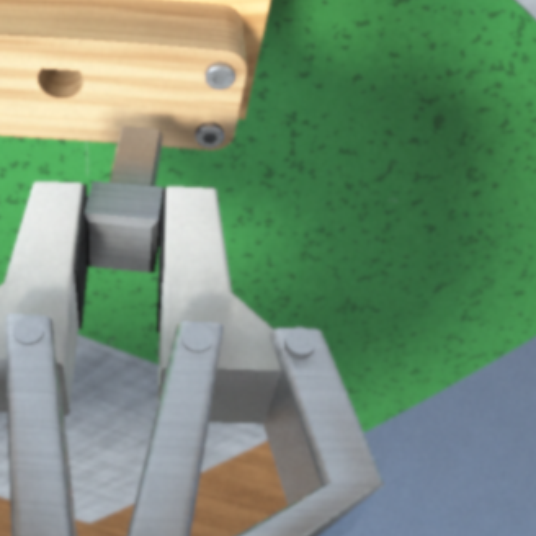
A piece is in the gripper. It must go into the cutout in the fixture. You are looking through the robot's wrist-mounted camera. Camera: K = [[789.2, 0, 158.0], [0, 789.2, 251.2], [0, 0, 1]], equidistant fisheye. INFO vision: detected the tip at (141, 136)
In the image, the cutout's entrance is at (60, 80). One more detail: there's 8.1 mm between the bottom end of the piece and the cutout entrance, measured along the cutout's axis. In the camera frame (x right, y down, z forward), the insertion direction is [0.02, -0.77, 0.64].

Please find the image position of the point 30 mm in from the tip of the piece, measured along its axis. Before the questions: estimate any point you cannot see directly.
(122, 232)
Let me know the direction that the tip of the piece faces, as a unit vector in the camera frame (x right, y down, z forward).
[0.09, -0.67, 0.73]
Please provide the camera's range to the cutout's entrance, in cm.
16.4 cm
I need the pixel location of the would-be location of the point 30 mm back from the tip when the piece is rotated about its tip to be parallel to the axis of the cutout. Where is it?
(135, 249)
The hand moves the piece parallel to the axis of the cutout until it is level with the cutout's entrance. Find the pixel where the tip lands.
(142, 111)
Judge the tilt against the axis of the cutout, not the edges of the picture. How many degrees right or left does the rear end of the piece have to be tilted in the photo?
5° right.
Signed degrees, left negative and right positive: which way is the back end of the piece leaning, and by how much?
-5°
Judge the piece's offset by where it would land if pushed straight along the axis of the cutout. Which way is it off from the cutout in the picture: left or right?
Right
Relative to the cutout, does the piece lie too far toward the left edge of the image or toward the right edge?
It lies too far toward the right edge.
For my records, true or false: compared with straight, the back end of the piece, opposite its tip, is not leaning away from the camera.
True
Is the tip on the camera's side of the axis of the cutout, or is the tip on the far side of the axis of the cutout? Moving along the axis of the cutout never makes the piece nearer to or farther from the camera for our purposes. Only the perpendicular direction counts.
far side
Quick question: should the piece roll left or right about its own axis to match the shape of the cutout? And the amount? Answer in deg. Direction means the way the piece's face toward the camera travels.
right, 3°
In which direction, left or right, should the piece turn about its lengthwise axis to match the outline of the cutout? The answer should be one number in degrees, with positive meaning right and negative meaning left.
3
